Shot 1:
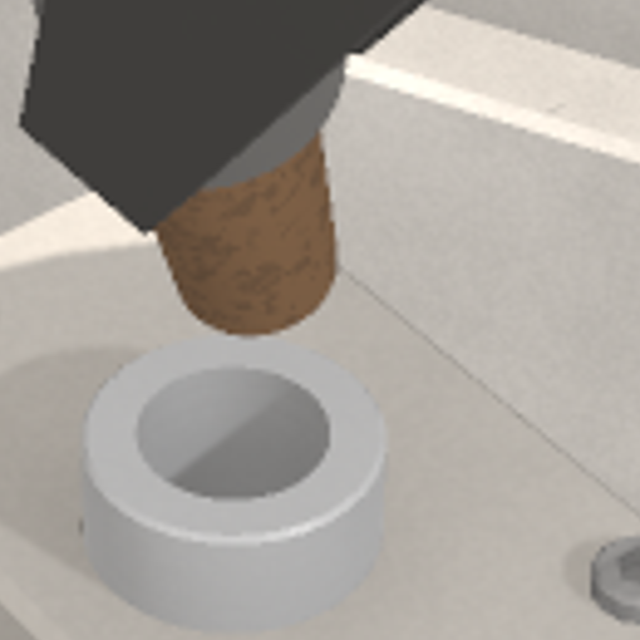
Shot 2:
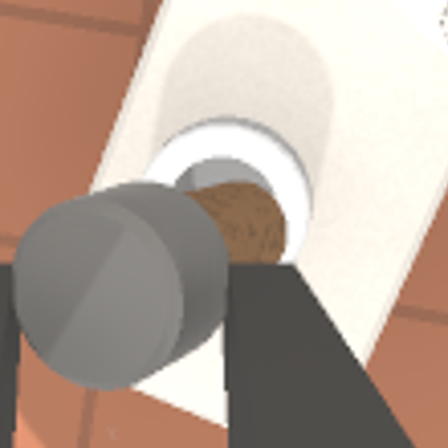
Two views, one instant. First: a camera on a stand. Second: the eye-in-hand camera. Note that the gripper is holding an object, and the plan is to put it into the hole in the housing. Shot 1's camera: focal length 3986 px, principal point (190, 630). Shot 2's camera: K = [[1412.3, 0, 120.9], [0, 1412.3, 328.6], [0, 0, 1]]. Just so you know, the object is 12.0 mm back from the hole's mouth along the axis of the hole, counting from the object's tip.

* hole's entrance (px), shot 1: (233, 432)
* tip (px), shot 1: (256, 265)
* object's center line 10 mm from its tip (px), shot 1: (233, 179)
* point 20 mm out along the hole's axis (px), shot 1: (234, 193)
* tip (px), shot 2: (241, 230)
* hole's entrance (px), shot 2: (221, 212)
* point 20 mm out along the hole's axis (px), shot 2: (205, 244)
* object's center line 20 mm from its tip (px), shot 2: (156, 267)
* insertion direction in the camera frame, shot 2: [0.15, -0.24, 0.96]
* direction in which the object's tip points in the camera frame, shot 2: [0.46, -0.24, 0.85]
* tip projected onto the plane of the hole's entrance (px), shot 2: (247, 212)
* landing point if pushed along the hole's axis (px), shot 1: (255, 405)
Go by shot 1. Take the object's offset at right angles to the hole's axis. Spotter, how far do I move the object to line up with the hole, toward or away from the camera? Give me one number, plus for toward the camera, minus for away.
+2.6 mm
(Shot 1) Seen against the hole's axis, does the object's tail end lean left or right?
left
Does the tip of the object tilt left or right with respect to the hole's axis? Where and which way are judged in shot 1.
right
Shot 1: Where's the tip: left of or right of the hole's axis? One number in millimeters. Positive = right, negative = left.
1.4
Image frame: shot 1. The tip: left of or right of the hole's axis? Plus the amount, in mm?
1.4 mm right
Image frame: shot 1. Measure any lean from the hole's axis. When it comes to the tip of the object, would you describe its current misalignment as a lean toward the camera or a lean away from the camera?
Away
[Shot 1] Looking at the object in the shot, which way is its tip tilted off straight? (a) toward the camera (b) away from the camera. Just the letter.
b
